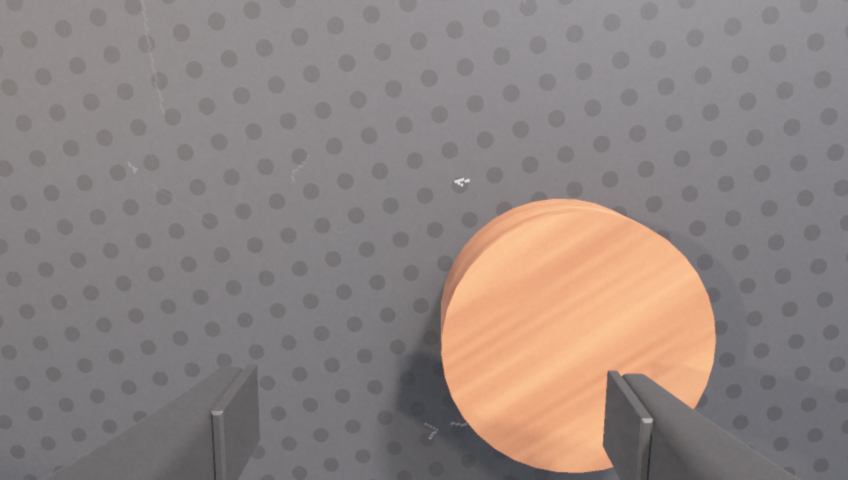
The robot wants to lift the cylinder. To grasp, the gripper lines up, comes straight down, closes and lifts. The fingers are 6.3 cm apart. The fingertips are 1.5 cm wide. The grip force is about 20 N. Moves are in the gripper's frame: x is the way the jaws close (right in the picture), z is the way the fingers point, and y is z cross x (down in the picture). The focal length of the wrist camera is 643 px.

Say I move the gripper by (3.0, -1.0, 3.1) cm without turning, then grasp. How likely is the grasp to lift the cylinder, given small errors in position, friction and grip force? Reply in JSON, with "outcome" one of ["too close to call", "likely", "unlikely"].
{"outcome": "likely"}

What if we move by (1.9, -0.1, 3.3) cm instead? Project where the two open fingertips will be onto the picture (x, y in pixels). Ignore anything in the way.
(377, 337) and (649, 341)
